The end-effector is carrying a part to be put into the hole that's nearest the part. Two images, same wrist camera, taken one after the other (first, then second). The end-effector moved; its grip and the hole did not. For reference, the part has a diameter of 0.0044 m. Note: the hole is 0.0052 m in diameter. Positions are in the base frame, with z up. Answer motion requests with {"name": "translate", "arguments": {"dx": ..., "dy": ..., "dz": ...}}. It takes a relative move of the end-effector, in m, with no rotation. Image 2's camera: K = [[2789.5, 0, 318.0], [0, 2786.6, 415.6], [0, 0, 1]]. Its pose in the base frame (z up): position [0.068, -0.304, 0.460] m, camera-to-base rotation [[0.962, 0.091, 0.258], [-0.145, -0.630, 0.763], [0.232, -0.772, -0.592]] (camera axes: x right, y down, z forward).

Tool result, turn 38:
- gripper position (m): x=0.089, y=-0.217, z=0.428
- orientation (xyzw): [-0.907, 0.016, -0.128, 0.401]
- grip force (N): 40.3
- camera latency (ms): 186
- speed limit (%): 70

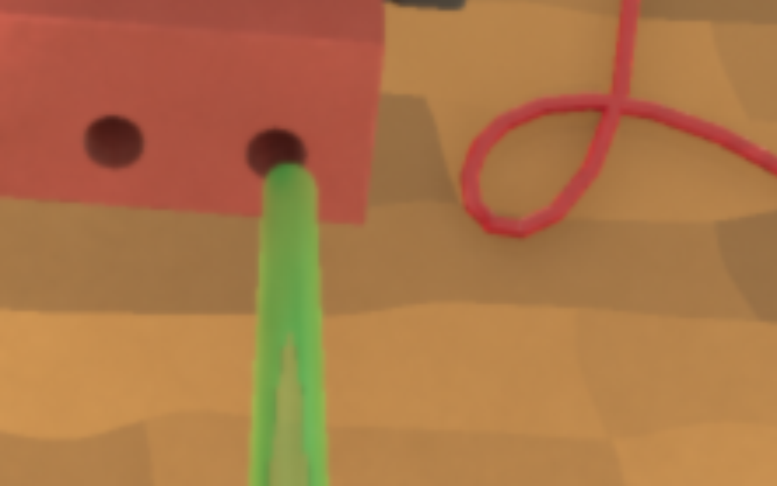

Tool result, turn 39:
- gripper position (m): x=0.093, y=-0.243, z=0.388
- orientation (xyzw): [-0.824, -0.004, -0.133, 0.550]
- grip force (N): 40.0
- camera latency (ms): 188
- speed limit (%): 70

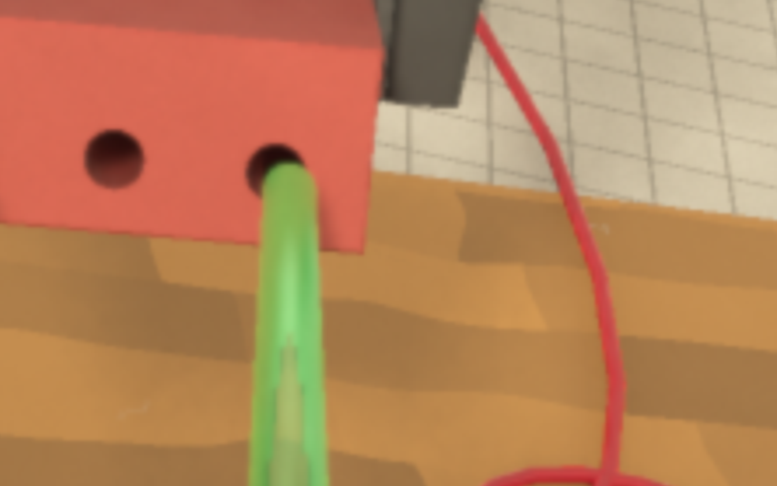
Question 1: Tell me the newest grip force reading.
40.0 N
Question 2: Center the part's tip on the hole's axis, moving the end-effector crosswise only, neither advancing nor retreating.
{"name": "translate", "arguments": {"dx": -0.001, "dy": 0.000, "dz": 0.000}}
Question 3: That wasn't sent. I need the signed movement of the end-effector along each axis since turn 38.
x=0.004, y=-0.026, z=-0.040
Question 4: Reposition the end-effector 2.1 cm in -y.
{"name": "translate", "arguments": {"dx": 0.000, "dy": -0.021, "dz": 0.000}}
